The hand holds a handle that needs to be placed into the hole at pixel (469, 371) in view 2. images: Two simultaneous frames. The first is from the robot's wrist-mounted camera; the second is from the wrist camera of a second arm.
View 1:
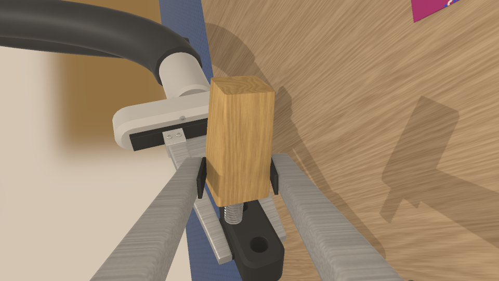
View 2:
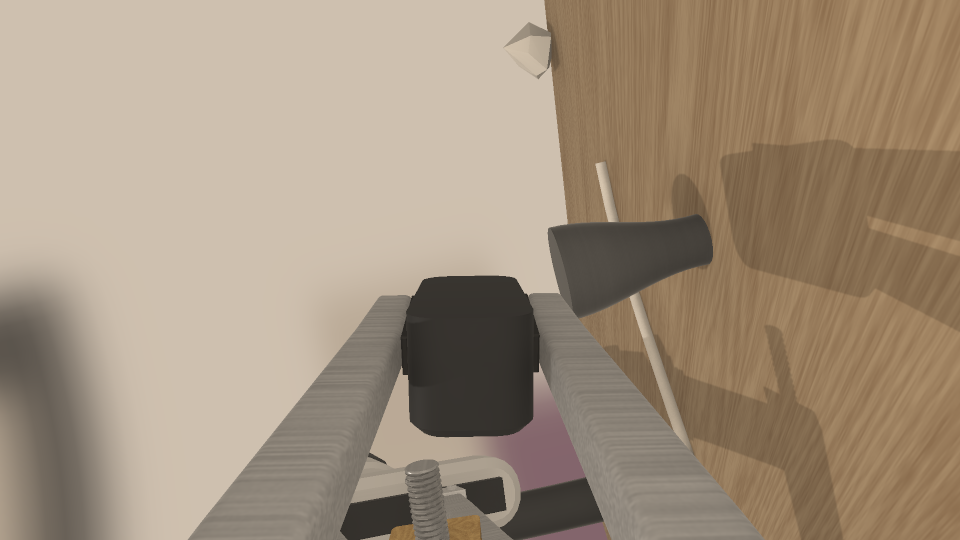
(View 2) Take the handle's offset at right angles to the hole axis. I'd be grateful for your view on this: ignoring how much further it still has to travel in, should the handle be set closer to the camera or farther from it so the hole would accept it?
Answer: farther
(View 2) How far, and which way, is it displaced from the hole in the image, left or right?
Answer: 14.2 mm left
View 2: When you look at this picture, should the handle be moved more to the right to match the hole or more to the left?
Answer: right
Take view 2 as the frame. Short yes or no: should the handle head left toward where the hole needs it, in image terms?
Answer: No
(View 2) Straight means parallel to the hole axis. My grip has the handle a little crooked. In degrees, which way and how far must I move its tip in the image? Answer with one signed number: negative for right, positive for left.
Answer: -7°
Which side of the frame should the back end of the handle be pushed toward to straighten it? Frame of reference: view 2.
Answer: Left
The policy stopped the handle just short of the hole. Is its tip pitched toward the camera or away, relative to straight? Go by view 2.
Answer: Its tip is pitched away from the camera.
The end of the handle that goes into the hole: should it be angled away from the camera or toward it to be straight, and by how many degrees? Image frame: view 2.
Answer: Toward the camera, 6°
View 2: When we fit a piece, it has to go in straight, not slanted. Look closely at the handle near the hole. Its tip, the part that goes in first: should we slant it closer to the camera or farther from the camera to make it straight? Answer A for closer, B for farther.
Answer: A
